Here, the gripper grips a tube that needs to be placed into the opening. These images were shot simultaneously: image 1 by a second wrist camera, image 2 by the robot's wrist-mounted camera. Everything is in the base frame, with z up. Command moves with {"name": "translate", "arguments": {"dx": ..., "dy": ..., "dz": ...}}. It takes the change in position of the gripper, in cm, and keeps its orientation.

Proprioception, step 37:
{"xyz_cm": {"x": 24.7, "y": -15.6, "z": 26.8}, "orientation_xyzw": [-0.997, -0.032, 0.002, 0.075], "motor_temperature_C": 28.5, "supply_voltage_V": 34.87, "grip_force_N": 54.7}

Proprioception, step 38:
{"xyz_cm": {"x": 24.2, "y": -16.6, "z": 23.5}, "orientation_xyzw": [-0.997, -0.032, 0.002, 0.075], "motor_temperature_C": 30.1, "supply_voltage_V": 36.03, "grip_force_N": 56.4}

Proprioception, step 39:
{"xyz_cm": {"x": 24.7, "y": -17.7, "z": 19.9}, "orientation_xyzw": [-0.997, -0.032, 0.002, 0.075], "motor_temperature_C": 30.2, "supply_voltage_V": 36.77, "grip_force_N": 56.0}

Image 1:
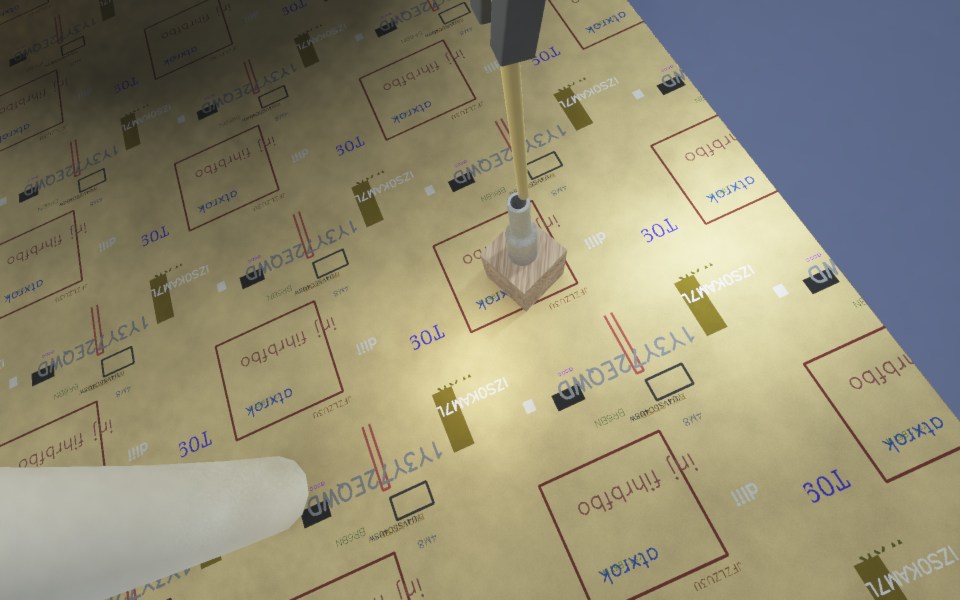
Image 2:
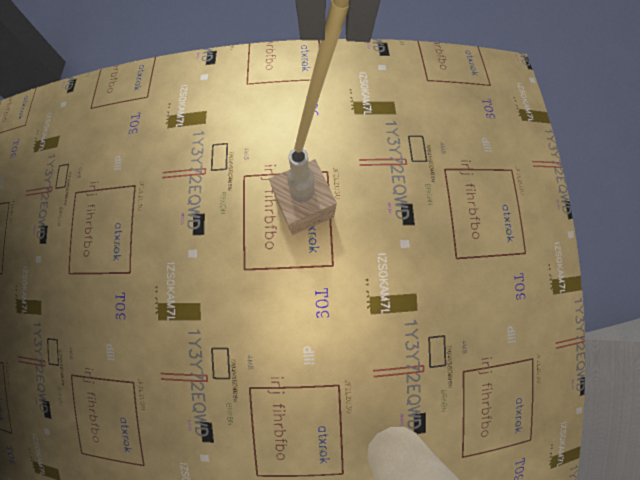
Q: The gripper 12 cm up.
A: {"name": "translate", "arguments": {"dx": 0.0, "dy": 0.0, "dz": 12.0}}
